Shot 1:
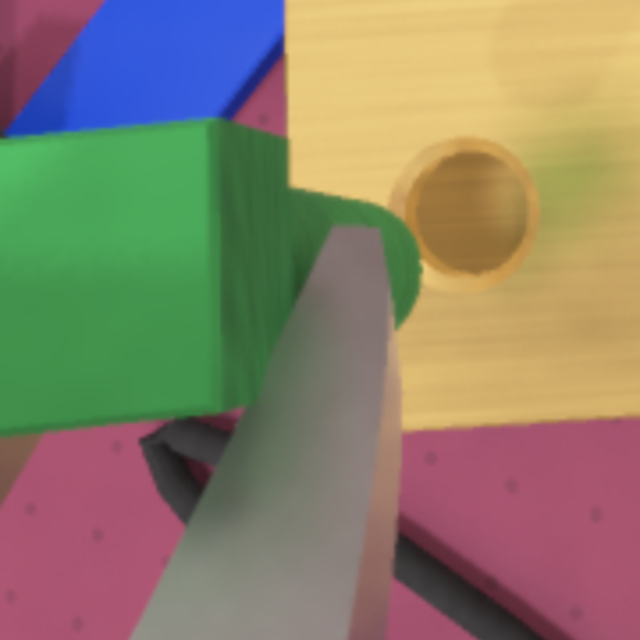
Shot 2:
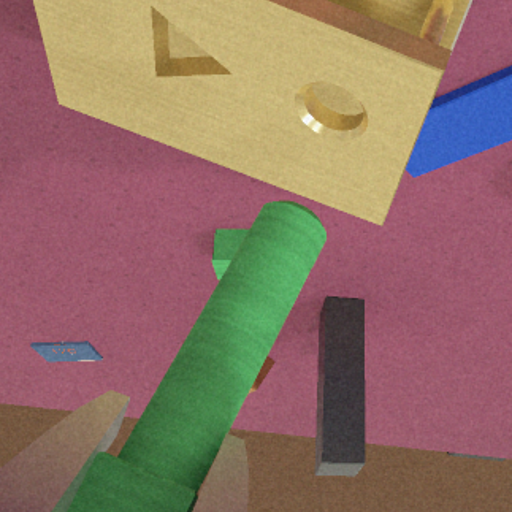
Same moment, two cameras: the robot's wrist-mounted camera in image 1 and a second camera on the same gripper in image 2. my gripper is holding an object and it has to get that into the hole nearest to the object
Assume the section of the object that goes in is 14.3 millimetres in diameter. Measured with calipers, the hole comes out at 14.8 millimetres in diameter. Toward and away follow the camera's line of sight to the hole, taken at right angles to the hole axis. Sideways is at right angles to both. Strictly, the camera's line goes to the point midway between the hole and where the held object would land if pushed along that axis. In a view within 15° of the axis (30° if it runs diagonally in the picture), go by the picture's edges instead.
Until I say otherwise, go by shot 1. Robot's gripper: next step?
Swing the object's tail end 3.8° left and 5.6° toward the bottom of the picture, pivoting on its tip. Shift the object 3 mm right and 4 mm toward the top of the picture. Then slide it straight in.
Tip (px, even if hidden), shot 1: (352, 275)
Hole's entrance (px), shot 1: (463, 214)
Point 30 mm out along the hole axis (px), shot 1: (395, 234)
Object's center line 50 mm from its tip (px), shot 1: (194, 276)
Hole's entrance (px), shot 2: (331, 112)
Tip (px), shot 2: (298, 216)
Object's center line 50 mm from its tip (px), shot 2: (172, 447)
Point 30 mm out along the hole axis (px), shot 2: (285, 209)
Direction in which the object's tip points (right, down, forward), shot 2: [0.34, -0.80, 0.49]
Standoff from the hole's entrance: 33 mm
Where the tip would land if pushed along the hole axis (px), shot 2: (348, 107)
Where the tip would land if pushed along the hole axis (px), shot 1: (434, 246)
